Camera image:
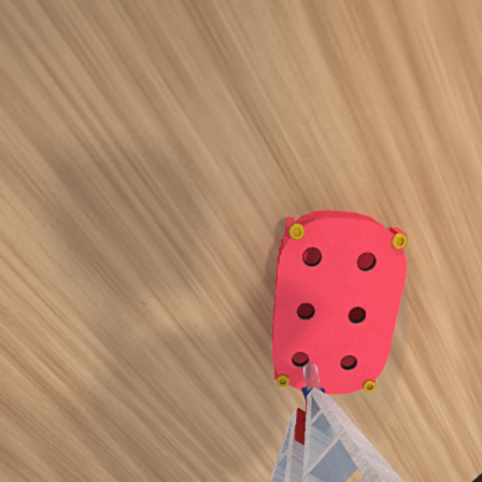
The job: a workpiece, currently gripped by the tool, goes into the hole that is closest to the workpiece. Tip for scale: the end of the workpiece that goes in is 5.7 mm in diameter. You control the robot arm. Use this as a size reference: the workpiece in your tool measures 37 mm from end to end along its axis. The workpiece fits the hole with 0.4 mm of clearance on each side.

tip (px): [310, 369]
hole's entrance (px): [300, 359]
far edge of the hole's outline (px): [301, 366]
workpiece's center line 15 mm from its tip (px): [312, 387]
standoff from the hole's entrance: 0.29 cm
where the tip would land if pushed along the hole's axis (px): [309, 365]
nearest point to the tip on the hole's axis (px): [300, 363]
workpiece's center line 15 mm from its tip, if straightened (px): [313, 388]

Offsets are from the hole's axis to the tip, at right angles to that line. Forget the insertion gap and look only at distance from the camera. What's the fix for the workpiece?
Move it toward the camera.

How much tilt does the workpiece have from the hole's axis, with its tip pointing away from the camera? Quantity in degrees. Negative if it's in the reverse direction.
0
